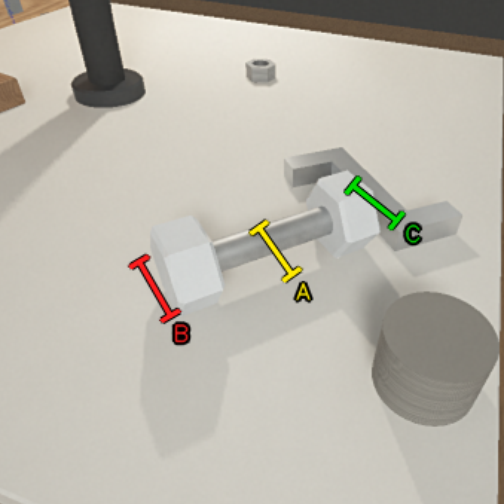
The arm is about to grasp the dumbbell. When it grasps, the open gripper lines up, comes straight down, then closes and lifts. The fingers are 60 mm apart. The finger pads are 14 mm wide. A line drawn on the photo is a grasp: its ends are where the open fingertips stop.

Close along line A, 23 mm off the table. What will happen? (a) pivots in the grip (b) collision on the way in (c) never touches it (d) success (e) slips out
d
